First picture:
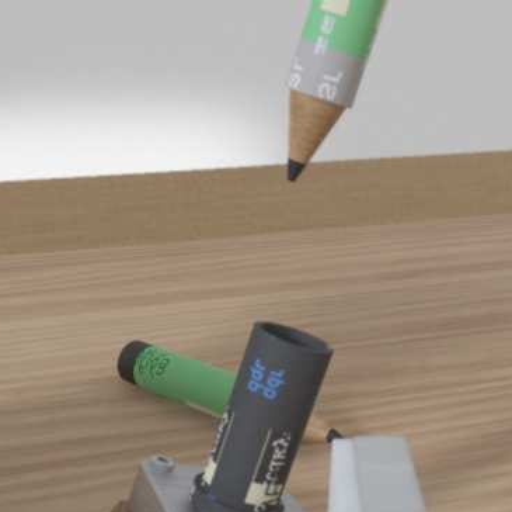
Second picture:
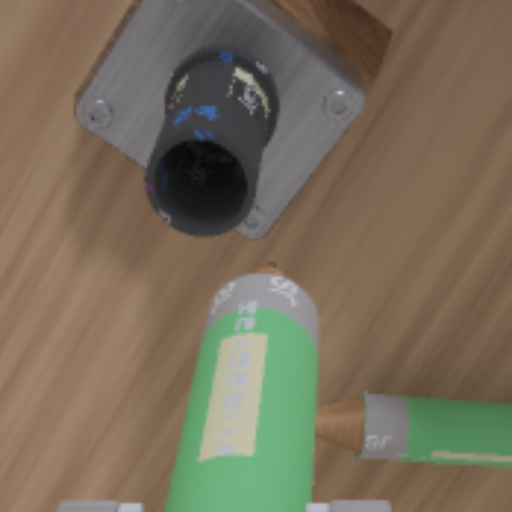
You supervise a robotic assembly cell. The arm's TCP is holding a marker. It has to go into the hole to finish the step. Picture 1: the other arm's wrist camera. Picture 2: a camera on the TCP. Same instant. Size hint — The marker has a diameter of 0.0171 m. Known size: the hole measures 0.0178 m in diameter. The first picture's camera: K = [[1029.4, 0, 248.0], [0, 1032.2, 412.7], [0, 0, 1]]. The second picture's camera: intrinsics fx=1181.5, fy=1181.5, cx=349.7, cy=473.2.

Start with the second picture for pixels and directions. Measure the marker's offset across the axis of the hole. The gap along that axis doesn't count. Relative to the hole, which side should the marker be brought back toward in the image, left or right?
Left

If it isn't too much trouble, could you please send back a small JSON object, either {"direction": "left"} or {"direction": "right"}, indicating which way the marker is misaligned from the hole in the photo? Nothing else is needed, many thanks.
{"direction": "right"}

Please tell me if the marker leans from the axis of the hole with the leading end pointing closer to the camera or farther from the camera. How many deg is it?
Farther, 1°
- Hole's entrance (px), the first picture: [294, 336]
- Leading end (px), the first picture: [291, 181]
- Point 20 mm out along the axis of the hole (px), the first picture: [320, 261]
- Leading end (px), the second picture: [270, 267]
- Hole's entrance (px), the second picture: [200, 185]
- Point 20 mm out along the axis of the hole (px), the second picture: [188, 227]
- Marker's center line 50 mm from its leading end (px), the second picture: [249, 428]
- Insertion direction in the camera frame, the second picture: [0.00, -0.57, 0.82]
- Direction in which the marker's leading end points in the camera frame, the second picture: [0.00, -0.57, 0.82]
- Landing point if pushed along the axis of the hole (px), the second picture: [281, 186]
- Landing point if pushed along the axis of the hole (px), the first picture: [246, 314]
